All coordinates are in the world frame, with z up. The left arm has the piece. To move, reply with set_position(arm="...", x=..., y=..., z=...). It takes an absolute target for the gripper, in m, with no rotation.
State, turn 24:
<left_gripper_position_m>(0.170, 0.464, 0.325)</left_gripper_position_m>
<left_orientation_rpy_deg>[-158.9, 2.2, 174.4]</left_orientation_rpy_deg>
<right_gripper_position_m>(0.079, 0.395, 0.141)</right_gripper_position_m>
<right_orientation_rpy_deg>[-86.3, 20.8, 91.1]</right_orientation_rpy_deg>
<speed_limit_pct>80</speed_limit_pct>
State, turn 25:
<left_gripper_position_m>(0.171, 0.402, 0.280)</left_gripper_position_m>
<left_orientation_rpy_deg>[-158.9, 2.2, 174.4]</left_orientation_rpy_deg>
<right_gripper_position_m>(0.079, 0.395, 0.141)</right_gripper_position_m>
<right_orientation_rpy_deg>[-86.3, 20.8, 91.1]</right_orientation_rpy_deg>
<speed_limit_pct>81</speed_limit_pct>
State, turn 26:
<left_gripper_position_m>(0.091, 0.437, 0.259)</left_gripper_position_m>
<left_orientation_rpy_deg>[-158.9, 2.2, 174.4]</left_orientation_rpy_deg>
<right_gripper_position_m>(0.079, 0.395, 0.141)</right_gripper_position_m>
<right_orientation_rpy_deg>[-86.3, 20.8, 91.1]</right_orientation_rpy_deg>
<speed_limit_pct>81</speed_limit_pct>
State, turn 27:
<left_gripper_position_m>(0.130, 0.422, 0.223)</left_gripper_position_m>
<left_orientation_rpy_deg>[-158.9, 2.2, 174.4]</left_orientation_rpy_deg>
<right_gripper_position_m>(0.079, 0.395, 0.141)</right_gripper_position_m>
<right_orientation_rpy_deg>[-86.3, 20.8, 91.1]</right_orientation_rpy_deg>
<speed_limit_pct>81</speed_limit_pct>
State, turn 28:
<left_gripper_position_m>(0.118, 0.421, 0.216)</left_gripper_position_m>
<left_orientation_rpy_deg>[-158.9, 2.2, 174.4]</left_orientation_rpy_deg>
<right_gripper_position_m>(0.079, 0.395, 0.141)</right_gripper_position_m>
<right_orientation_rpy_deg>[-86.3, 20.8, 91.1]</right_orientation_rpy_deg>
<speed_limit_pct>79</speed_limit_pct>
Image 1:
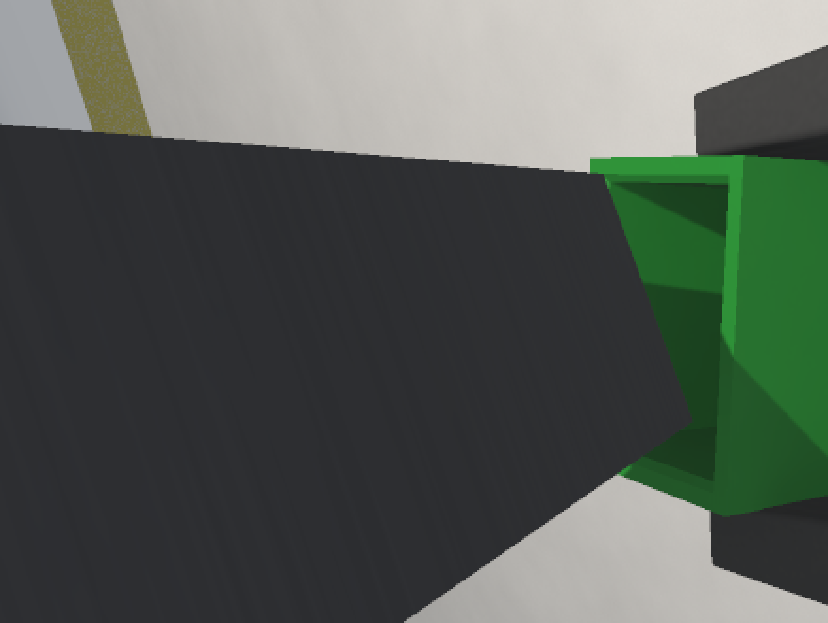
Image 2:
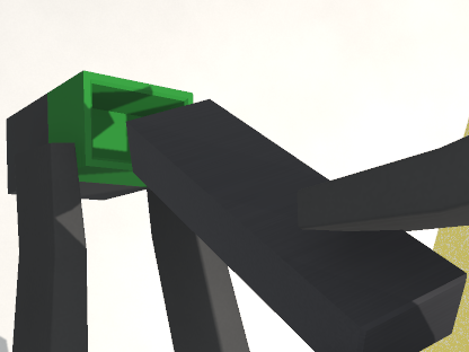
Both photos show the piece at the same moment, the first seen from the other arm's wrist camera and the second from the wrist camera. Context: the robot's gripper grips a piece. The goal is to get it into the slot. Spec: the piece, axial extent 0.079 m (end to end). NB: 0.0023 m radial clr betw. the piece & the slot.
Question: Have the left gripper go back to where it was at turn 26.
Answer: set_position(arm="left", x=0.091, y=0.437, z=0.259)

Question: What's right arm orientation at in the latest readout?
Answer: [-86.3, 20.8, 91.1]

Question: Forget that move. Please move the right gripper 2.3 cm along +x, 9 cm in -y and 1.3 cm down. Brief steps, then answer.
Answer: Now at (0.079, 0.395, 0.141)
Move by (0.023, -0.090, -0.013)
x: 0.079 + 0.023 = 0.102
y: 0.395 - 0.090 = 0.305
z: 0.141 - 0.013 = 0.128
Answer: set_position(arm="right", x=0.102, y=0.305, z=0.128)
